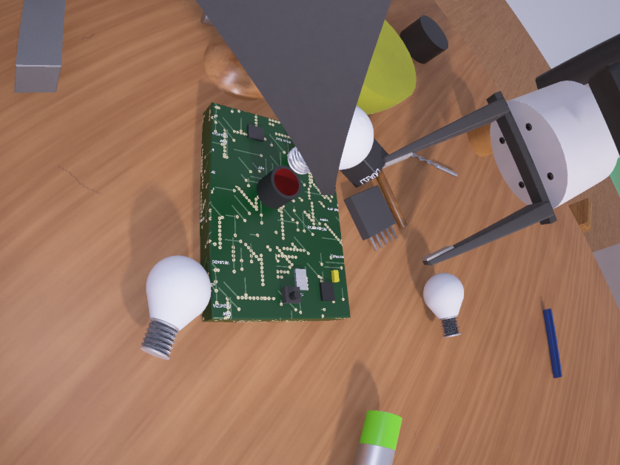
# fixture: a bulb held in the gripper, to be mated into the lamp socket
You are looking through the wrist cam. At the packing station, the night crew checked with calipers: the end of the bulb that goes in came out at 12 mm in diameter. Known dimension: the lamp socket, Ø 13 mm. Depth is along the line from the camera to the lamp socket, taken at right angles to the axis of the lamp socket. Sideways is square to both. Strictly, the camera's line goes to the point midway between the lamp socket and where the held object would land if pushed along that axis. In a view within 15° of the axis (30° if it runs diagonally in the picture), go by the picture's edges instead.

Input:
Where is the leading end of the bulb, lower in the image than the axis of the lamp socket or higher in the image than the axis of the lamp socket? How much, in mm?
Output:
Higher, 4.1 mm
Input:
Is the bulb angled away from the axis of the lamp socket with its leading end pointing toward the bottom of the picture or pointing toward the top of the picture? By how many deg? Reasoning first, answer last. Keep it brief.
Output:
Leading end at (298, 161)
30 mm back along its center line: (344, 132)
If it were straight, that would be at (344, 128)
The difference has a component of 3.0 px toward the bottom of the picture
At about 2.73 px/mm, that's 3.0 / 2.73 = 1.1 mm
Its rear end leans asin(1.1 / 30) = 2° that way, so its leading end points toward the top of the picture
=> Up, 2°
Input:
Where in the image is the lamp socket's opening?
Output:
(286, 182)
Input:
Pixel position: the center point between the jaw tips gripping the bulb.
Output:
(329, 147)
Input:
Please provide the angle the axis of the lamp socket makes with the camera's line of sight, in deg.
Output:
41°
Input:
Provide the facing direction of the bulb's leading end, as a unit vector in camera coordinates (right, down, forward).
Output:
[-0.64, 0.28, 0.72]
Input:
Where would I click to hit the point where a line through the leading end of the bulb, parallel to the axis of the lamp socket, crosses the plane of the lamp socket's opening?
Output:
(280, 175)
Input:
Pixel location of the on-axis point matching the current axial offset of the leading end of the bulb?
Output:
(305, 168)
